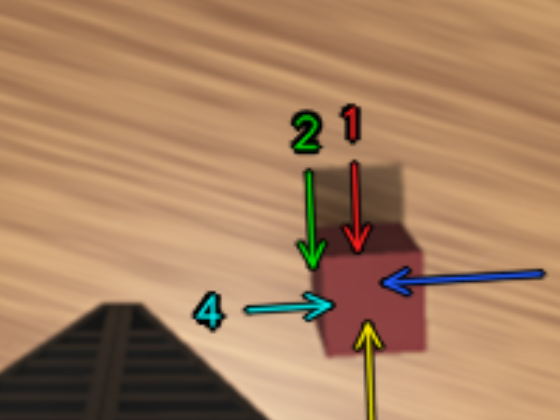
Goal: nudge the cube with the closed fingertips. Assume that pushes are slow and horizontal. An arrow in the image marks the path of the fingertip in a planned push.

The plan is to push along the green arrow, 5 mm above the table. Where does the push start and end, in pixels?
From (308, 172) to (312, 265)

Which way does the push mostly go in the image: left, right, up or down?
down

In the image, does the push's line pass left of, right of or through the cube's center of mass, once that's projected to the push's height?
Left of it

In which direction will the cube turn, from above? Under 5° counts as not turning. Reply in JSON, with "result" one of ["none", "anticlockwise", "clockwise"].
{"result": "anticlockwise"}
